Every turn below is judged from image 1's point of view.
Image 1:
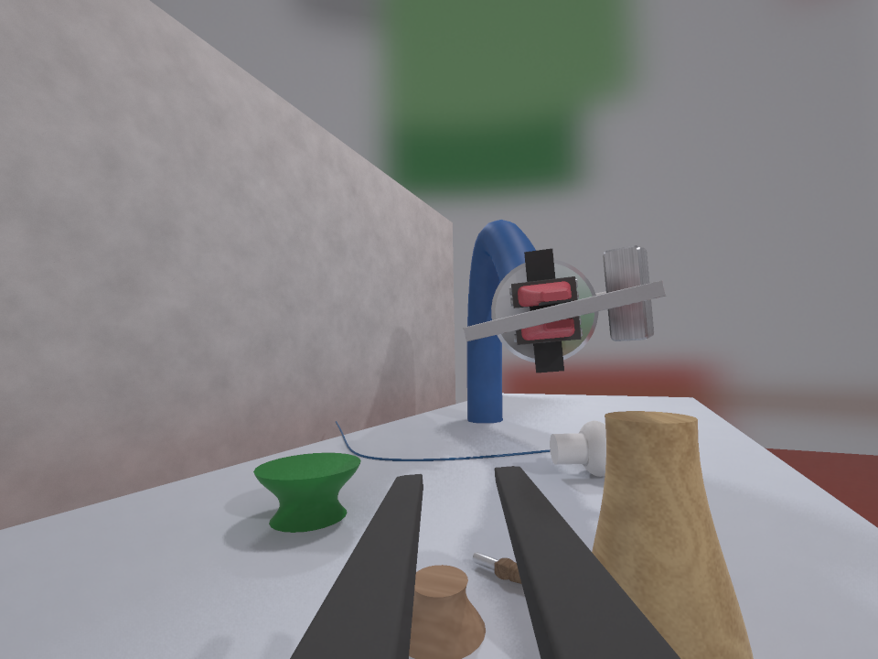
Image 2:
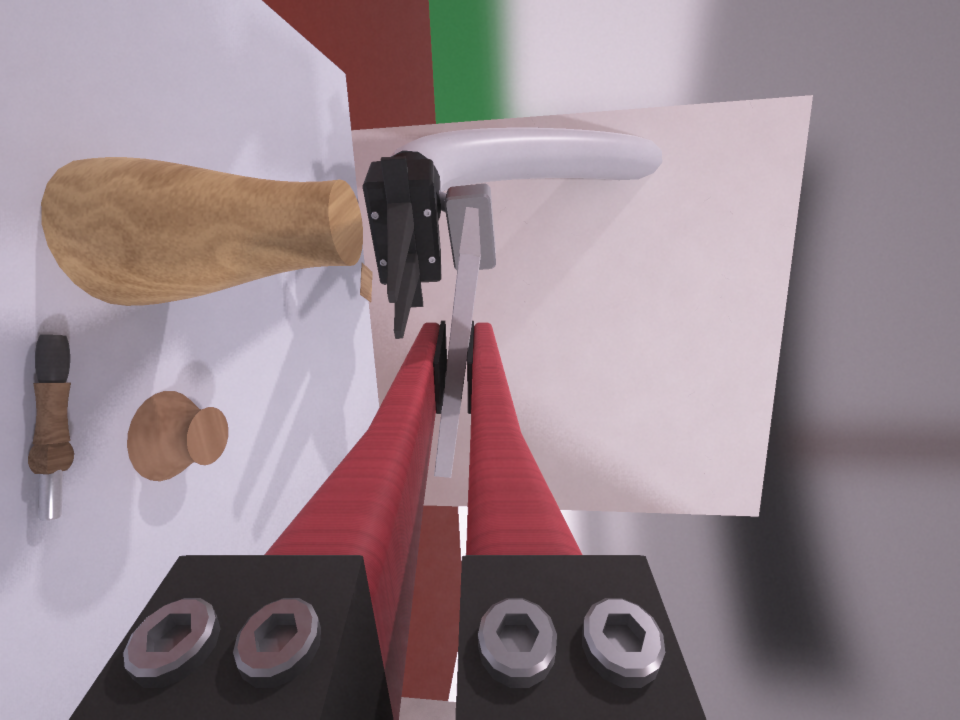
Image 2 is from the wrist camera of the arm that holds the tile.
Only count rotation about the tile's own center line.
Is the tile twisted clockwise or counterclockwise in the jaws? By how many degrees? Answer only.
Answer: counterclockwise, 7.6 deg
